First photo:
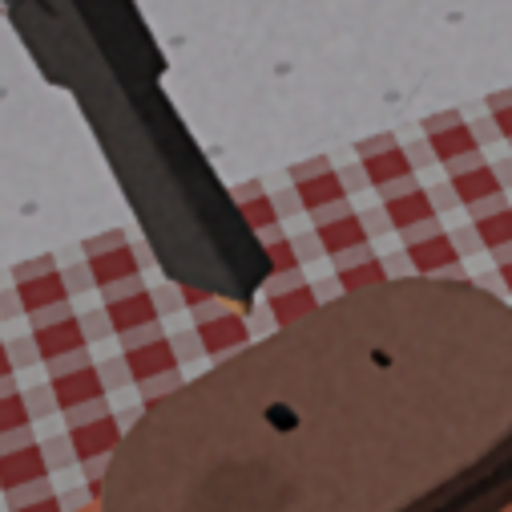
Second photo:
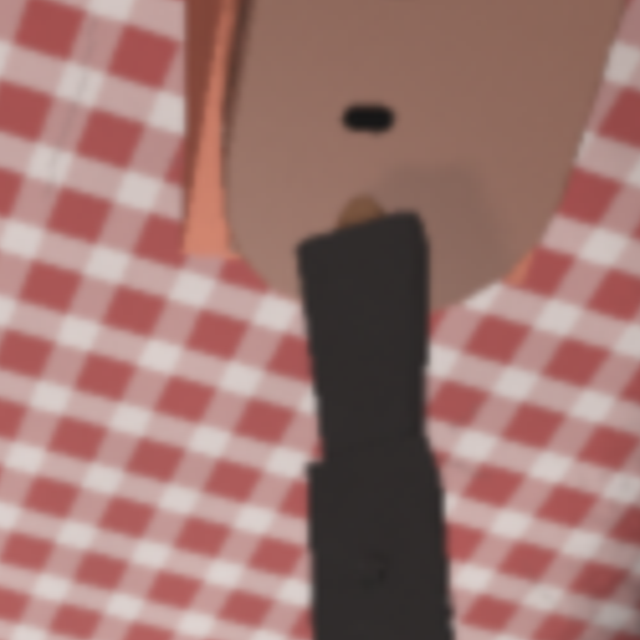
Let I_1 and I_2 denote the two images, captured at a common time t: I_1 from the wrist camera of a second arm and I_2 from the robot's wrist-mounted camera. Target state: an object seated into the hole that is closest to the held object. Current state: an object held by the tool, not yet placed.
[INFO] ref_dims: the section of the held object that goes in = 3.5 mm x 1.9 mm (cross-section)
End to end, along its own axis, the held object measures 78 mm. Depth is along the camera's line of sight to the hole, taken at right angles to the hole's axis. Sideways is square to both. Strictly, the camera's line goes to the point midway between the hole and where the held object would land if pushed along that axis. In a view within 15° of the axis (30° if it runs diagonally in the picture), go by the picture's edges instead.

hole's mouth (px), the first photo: [281, 417]
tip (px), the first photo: [242, 311]
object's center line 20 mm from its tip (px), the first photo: [142, 135]
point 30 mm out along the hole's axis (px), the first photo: [150, 161]
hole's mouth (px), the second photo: [368, 118]
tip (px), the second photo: [360, 201]
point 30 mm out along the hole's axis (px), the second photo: [384, 399]
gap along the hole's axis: 11.5 mm
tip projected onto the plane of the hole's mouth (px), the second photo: [354, 99]
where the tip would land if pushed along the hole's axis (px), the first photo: [288, 401]
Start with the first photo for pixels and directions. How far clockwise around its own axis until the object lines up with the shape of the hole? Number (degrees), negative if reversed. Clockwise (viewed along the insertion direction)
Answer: 26
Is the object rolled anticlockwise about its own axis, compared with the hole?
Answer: yes
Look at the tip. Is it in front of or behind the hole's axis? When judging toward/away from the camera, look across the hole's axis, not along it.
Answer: behind
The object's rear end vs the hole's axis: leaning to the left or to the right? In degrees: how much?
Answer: left, 2°
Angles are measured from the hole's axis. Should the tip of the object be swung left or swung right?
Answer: It should be swung left.
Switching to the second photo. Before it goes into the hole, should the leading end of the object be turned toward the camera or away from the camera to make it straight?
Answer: away
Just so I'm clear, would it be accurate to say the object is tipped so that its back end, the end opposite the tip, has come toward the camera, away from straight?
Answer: No
